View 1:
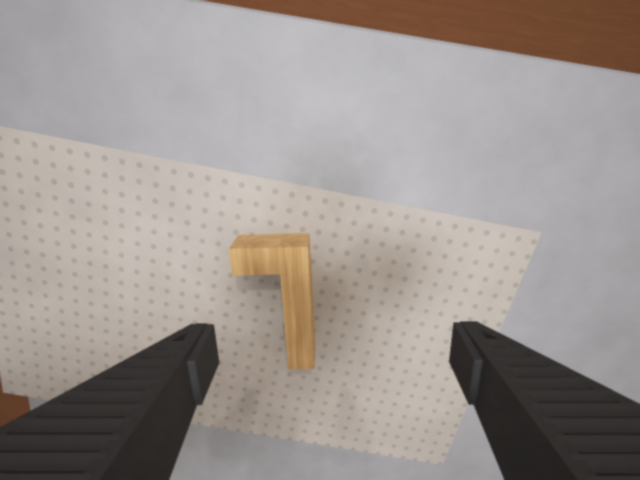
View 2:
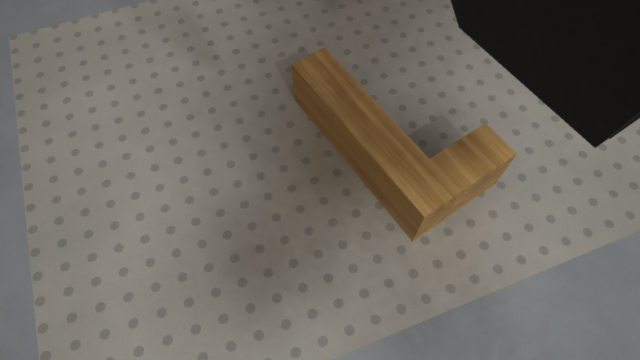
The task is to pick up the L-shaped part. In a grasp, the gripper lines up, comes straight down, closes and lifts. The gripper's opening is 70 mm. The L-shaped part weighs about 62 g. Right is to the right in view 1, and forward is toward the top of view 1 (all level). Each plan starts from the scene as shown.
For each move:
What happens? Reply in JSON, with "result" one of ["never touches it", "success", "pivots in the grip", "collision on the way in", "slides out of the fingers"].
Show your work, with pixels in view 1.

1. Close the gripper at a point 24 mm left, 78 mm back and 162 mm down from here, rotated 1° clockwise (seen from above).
Open fingertips: (254, 301) and (343, 300)
Their height above the table: 34 mm
Way in: clear.
Between the pads: nothing. They close 2 mm short of it.
Answer: {"result": "never touches it"}

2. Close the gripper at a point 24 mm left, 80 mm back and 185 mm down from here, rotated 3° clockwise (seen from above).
Open fingertips: (259, 287) and (342, 289)
Their height above the table: 10 mm
Way in: clear.
The fingers overlap it by 21 mm from their tips.
Width at the pads: 22 mm
Once gripped, the pads press on it head-on.
Weight: about 62 g
Center of mass: (289, 290), 7 mm horizontally from the middle of where it's gripped
The pads can hold that.
Answer: {"result": "success"}

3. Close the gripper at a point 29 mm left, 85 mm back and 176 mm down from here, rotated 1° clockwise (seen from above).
Open fingertips: (251, 299) and (336, 299)
Their height above the table: 19 mm
Way in: clear.
The fingers overlap it by 12 mm from their tips.
Width at the pads: 21 mm
Once gripped, the pads press on it head-on.
Weight: about 62 g
Center of mass: (289, 290), 9 mm horizontally from the middle of where it's gripped
The pads can hold that.
Answer: {"result": "success"}
